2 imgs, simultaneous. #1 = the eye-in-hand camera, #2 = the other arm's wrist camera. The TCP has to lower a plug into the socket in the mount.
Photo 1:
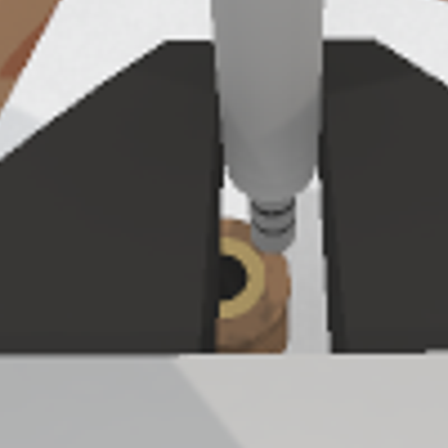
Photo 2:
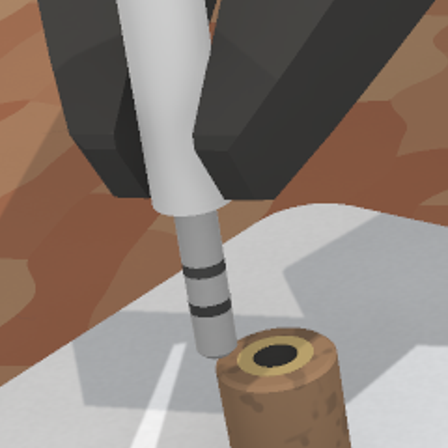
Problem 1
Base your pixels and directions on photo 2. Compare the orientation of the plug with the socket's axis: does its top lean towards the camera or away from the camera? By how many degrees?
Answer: Away, 1°

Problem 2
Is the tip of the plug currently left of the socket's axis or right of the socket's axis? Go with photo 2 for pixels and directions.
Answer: Left

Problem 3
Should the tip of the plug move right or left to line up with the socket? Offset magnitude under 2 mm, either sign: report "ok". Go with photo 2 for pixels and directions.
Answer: Right

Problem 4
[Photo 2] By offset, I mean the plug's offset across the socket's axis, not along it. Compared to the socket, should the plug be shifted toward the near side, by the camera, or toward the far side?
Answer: Toward the far side, 0.8 mm.
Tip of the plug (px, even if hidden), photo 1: (273, 234)
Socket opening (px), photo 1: (222, 277)
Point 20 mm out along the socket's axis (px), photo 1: (214, 161)
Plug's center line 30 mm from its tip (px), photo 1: (268, 45)
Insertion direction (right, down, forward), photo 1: [0.01, 0.56, 0.83]
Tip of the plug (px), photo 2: (217, 351)
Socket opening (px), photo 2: (275, 355)
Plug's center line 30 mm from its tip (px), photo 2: (161, 4)
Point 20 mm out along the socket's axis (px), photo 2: (238, 139)
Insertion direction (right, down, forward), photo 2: [0.13, 0.85, 0.51]
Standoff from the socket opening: 1.8 mm
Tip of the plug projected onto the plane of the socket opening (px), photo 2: (221, 370)
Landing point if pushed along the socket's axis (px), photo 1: (273, 244)
